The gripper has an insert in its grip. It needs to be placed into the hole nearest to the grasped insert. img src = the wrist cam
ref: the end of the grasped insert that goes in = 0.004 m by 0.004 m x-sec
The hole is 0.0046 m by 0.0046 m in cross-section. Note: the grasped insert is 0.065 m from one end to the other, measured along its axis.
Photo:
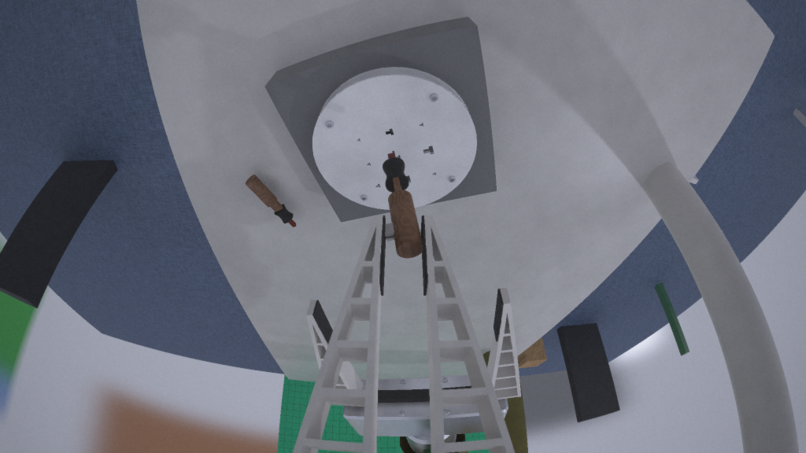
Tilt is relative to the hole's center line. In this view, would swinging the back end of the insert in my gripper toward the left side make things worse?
No
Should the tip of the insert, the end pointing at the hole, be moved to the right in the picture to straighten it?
Yes
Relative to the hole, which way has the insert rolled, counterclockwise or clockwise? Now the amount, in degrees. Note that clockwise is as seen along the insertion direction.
Hard to tell from this view: somewhere between 26.0° clockwise and 16.0° counterclockwise. I'd look again from closer, or from another side.
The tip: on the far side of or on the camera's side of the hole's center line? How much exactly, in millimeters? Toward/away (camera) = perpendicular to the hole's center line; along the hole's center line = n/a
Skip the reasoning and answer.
0 mm
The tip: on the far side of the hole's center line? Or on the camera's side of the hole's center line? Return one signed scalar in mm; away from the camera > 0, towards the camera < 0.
0
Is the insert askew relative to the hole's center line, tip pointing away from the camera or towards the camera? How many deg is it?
towards, 2.3°
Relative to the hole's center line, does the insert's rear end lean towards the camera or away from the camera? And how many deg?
away, 2.3°
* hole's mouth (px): [389, 132]
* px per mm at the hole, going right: 1.7
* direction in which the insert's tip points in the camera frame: [-0.15, -0.77, 0.62]
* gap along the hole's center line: 23 mm
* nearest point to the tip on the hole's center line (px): [389, 154]
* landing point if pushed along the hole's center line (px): [391, 132]
